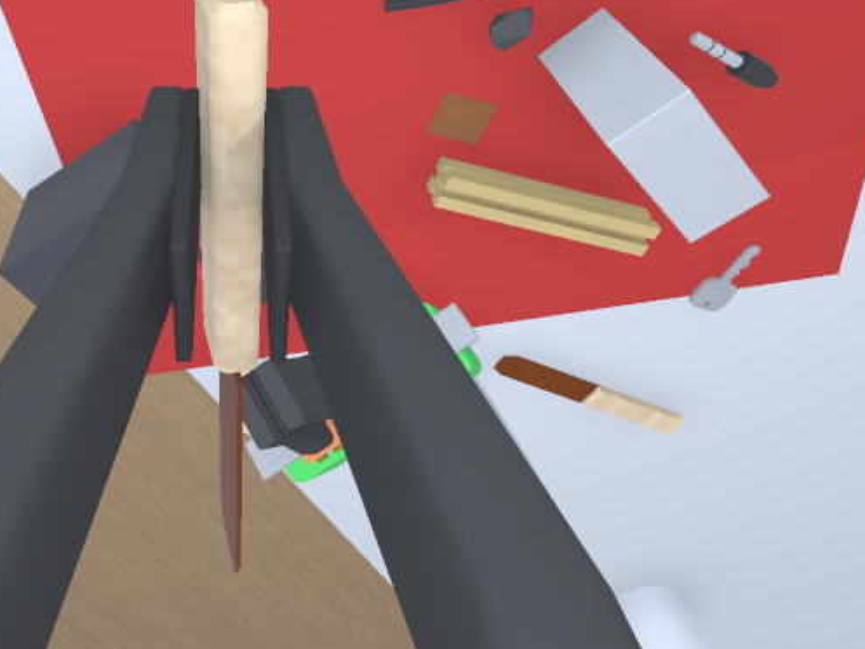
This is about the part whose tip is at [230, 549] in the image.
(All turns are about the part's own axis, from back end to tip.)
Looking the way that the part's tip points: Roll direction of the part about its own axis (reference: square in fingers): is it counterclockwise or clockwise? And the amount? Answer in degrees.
12° counterclockwise
